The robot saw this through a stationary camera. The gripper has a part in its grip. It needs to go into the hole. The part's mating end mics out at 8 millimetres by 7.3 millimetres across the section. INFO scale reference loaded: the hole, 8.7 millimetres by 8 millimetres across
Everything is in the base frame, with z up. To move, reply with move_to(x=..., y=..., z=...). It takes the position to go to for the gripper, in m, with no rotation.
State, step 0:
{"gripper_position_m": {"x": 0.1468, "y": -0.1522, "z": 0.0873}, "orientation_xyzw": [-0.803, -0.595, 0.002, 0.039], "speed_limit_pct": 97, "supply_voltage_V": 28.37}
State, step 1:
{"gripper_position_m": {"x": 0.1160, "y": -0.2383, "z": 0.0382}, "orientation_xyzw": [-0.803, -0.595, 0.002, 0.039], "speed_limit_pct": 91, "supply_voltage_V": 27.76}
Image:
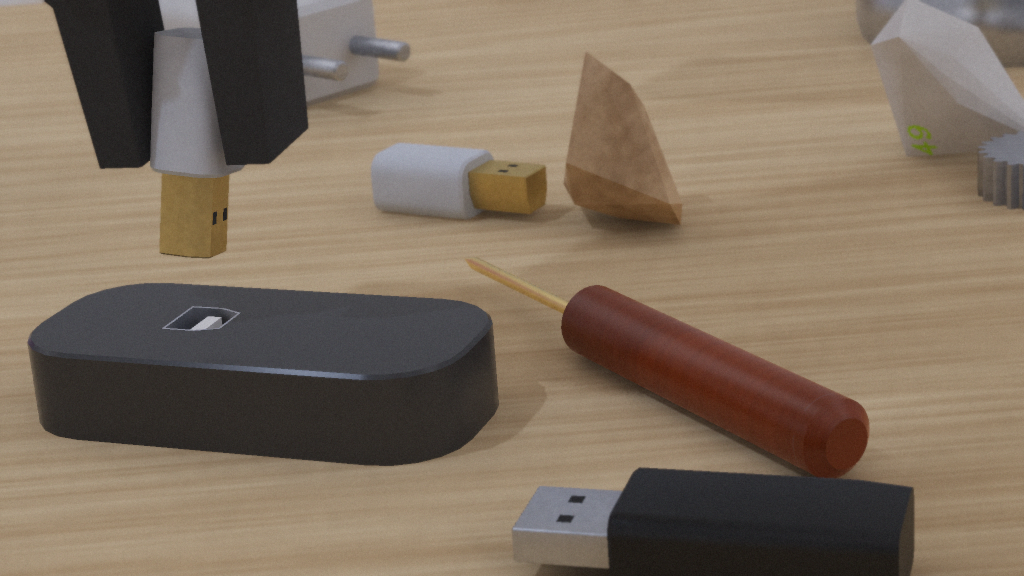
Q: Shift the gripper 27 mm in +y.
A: move_to(x=0.1160, y=-0.2113, z=0.0382)
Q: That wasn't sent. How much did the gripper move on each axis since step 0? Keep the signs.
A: {"x": -0.0308, "y": -0.0861, "z": -0.0491}
